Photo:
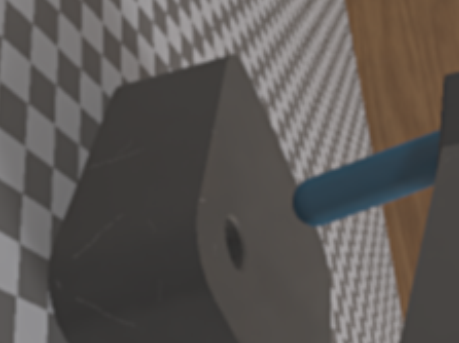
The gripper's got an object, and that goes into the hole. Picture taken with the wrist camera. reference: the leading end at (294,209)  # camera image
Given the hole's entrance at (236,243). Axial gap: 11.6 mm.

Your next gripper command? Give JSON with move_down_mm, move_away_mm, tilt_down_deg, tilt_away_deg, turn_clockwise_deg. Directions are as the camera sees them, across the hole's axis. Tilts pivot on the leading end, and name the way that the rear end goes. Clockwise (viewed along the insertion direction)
{"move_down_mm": 2.9, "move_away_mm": 2.1, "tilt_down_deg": 5, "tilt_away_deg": 3, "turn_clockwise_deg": 0}
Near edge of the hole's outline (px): (227,245)
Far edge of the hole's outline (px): (243,241)
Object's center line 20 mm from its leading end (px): (404,169)
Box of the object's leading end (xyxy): [289, 198, 299, 220]
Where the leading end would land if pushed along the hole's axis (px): (228,227)
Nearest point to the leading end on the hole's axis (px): (301,225)
